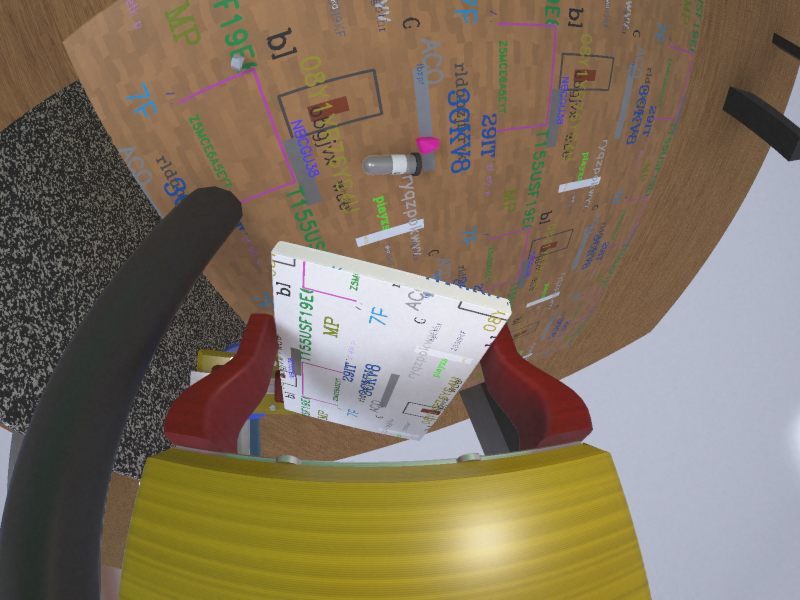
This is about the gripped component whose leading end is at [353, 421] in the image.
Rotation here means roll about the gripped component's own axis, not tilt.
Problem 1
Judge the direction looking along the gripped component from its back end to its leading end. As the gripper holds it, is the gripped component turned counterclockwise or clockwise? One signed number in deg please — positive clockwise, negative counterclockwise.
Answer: 10
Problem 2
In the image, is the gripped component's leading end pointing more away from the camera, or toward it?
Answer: away
